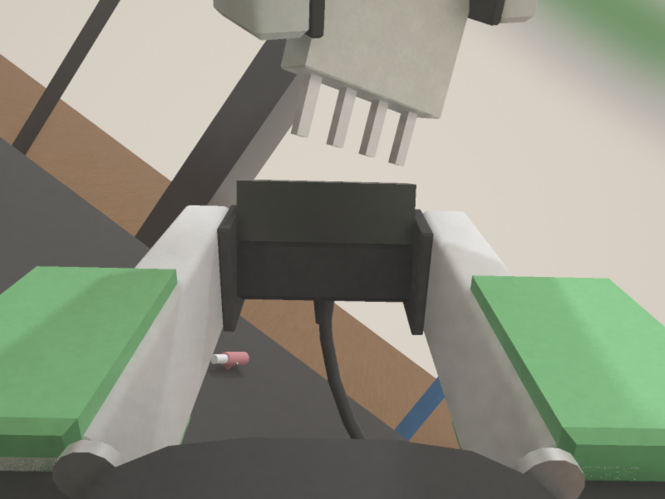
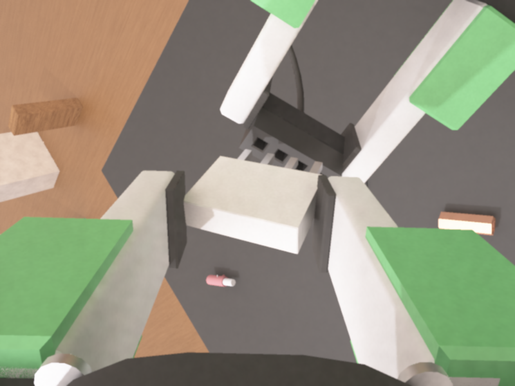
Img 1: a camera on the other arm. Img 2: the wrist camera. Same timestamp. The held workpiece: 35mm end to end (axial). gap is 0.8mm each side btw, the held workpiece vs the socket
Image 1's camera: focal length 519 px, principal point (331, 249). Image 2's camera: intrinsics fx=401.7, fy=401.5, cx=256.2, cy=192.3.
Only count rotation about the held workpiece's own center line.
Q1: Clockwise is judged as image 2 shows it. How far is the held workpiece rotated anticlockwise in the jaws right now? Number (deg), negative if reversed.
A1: 5
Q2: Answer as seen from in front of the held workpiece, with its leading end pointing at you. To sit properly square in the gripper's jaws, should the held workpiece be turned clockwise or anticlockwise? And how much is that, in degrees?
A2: 5 deg anticlockwise
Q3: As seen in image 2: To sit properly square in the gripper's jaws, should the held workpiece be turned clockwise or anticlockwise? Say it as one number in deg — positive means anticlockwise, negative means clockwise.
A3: -5
